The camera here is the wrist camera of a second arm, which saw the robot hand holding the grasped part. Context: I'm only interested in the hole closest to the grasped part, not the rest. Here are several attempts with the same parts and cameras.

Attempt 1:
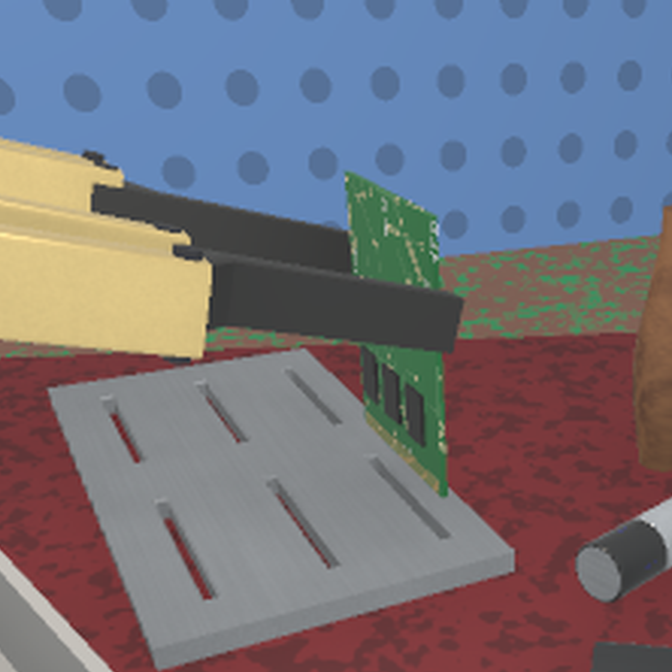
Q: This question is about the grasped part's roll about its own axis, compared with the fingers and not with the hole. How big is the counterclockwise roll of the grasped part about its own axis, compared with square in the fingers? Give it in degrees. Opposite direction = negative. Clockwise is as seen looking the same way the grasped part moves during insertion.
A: 0

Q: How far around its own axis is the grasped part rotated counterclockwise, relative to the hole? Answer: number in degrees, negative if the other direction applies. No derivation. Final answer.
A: 0

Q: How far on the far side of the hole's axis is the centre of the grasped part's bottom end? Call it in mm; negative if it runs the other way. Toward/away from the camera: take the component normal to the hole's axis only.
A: 0.0

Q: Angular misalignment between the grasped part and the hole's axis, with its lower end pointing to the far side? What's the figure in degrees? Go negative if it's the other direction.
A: 0
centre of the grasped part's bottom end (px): (404, 457)

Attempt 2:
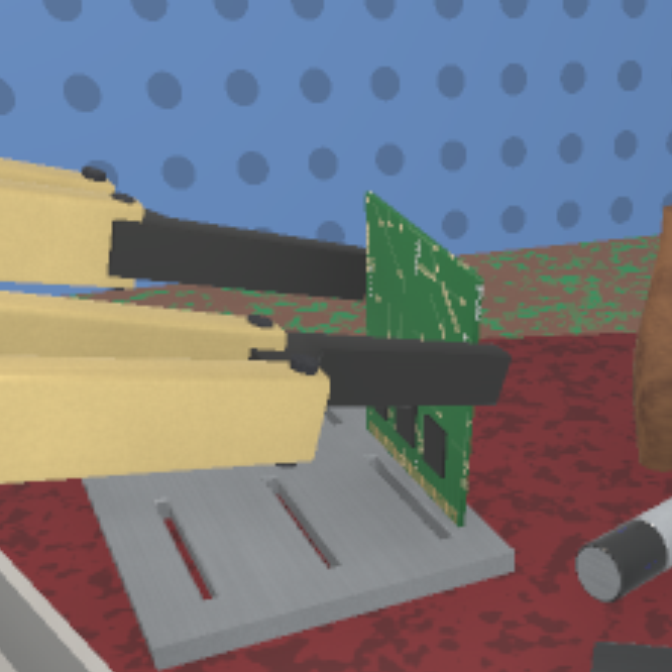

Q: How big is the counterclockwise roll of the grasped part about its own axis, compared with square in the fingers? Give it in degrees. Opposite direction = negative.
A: -4

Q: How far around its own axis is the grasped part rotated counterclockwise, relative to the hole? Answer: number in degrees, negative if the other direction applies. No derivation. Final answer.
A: 6

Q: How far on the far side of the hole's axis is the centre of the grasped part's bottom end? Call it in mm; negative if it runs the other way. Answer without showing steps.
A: 1.9

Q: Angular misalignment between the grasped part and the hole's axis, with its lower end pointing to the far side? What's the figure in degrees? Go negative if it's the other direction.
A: 8
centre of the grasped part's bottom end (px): (412, 475)

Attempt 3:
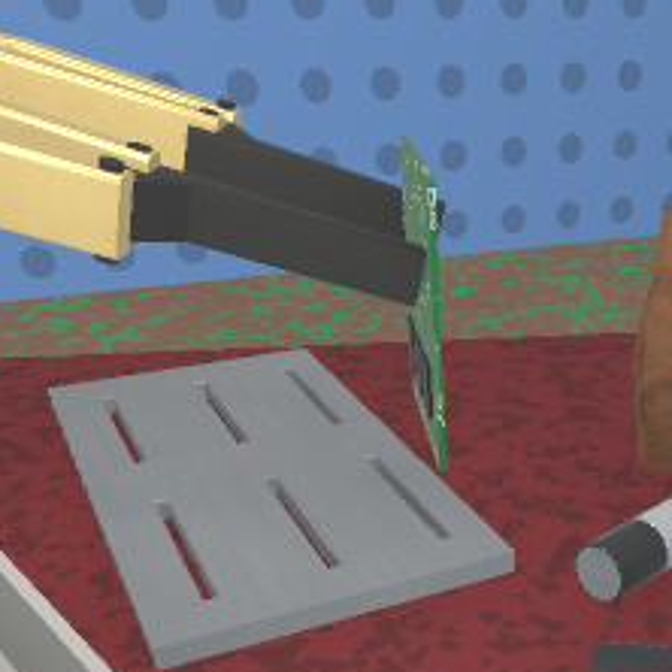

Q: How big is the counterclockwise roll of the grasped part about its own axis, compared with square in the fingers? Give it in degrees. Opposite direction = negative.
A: 13

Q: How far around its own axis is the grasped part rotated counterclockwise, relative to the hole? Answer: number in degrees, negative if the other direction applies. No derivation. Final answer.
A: -16

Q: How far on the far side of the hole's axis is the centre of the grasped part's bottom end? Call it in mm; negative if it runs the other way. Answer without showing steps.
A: 1.1

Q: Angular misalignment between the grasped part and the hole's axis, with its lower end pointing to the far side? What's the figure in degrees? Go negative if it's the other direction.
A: 0
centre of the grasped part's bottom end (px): (429, 430)

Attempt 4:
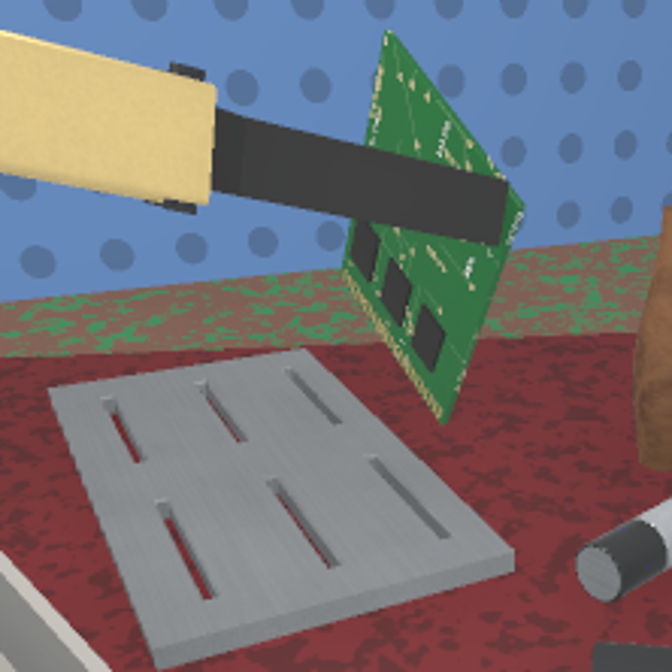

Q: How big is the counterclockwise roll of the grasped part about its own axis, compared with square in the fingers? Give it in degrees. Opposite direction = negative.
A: 11

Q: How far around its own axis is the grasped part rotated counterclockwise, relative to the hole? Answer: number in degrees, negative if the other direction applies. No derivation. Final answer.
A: 9

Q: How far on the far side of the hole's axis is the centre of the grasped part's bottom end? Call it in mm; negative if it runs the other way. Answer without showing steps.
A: 2.9

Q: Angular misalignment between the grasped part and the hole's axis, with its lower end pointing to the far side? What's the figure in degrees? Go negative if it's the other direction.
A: 28
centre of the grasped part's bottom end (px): (392, 348)
